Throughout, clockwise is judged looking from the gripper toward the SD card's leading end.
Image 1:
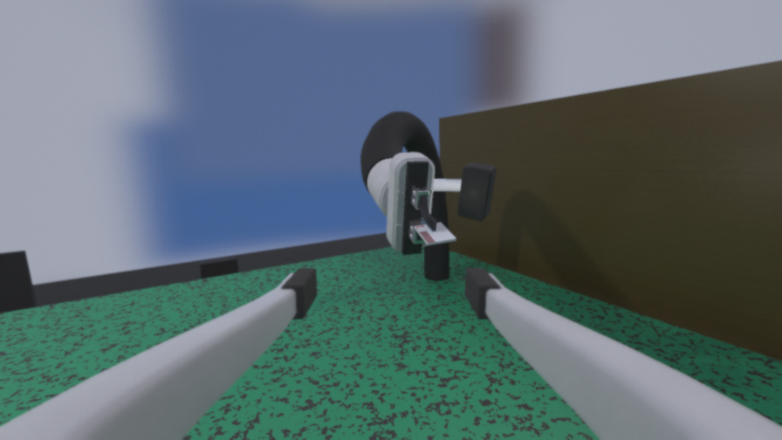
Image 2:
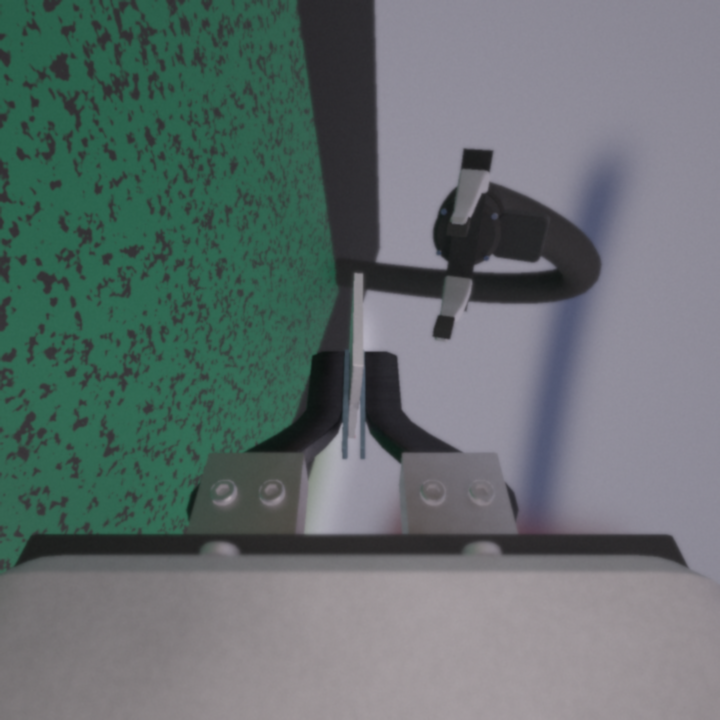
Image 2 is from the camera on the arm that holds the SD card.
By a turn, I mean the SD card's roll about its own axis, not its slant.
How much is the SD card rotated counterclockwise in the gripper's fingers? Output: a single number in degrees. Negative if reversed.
-4.3
